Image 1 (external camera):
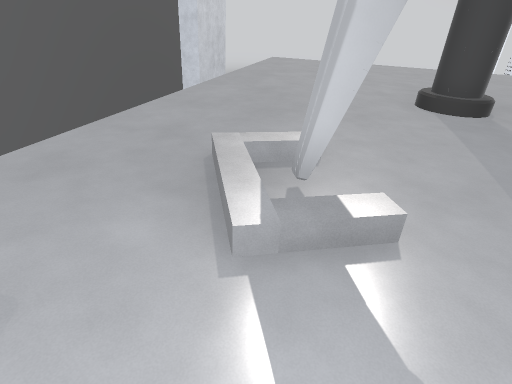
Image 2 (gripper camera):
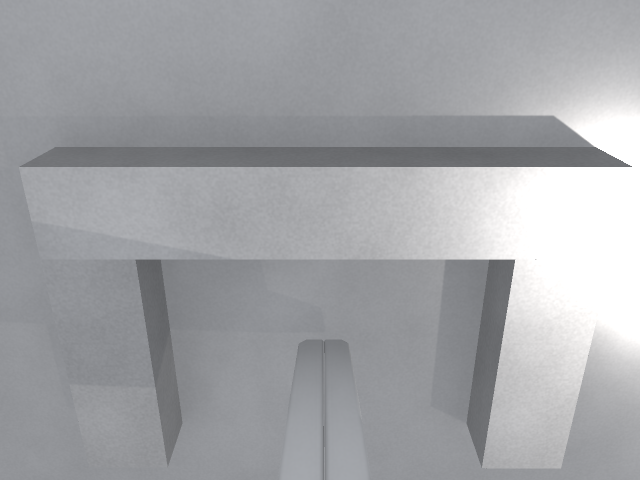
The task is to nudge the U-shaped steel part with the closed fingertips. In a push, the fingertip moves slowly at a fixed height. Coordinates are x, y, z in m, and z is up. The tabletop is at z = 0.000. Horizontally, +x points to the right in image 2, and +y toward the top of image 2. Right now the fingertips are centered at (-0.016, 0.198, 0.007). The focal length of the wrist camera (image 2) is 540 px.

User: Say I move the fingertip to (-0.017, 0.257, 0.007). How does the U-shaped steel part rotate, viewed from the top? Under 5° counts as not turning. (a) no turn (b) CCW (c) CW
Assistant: a

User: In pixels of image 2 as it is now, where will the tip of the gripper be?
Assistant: (320, 104)

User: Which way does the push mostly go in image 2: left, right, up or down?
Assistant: up
